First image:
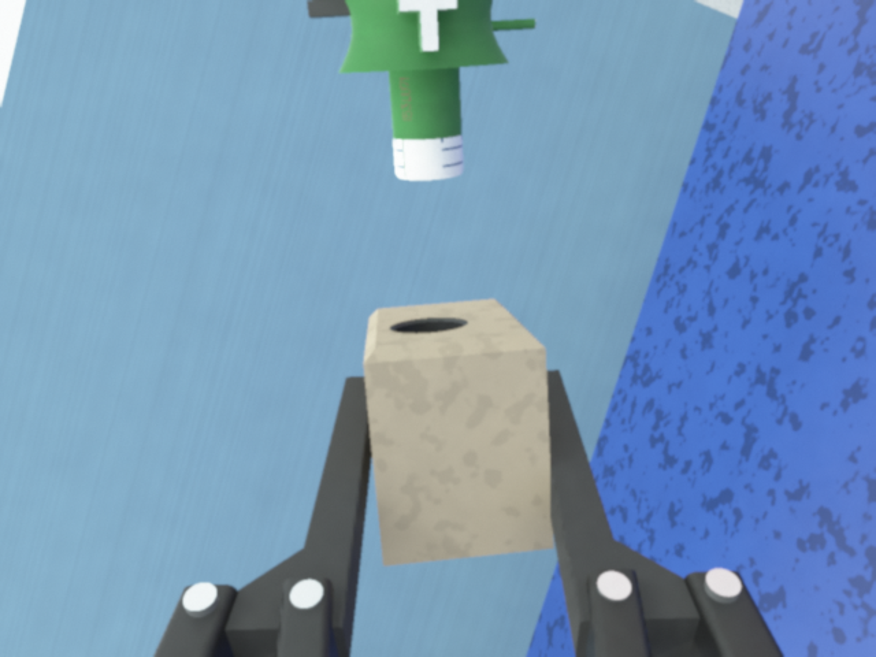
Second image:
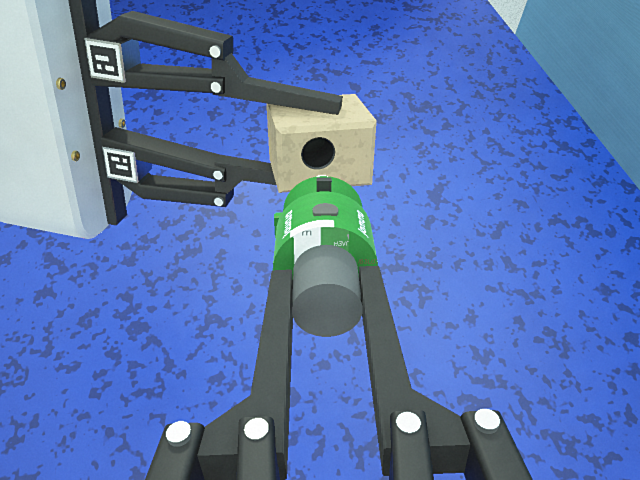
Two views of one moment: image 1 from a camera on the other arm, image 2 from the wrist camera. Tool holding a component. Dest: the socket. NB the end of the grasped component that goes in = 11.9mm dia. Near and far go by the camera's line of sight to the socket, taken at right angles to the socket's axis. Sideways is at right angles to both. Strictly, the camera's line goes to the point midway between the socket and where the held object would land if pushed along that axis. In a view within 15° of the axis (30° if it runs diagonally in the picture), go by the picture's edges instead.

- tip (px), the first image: (429, 174)
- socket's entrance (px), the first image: (428, 325)
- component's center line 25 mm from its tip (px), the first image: (421, 17)
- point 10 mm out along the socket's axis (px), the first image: (424, 272)
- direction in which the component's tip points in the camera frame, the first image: [0.05, 0.92, 0.38]
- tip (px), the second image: (321, 188)
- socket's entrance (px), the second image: (318, 153)
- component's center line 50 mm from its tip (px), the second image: (325, 267)
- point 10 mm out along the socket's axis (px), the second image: (322, 163)
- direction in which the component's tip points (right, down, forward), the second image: [-0.02, -0.57, 0.82]
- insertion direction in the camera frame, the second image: [-0.19, -0.55, 0.81]
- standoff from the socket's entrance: 28 mm
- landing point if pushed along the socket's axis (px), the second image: (309, 158)
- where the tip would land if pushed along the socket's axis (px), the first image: (441, 328)

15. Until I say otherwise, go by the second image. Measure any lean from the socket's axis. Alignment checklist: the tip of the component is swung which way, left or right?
right

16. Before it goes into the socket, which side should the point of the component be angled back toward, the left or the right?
It should be angled back toward the left.

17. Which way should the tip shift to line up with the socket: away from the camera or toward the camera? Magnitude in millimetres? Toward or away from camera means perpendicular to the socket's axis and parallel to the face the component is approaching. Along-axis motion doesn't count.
0 mm

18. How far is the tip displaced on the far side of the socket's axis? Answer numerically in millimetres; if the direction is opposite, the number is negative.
0

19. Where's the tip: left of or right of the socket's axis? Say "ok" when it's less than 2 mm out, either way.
left

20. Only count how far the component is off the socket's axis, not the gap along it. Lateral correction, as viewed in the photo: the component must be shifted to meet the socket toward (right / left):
Right
